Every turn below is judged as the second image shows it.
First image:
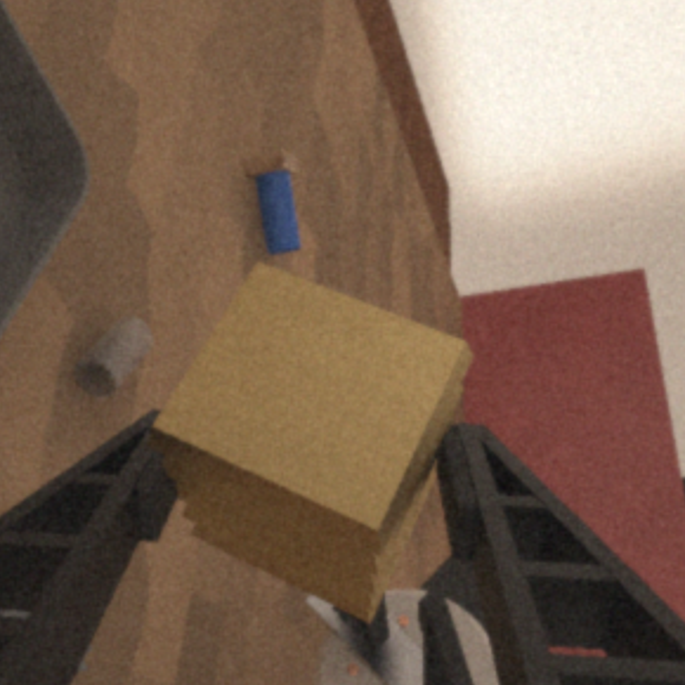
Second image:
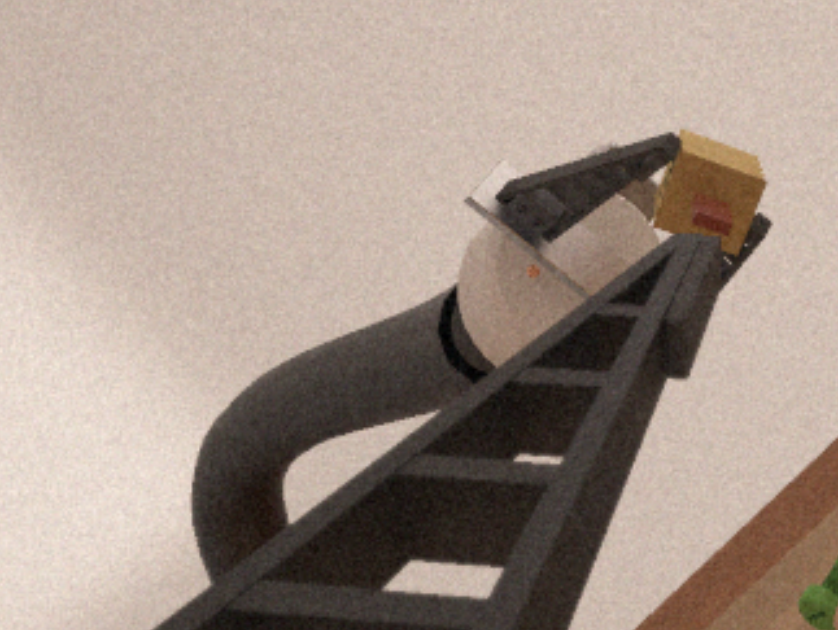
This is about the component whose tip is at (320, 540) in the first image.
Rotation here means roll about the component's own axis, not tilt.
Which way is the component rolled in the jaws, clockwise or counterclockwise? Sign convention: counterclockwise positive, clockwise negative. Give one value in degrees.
+23
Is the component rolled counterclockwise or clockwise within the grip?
counterclockwise
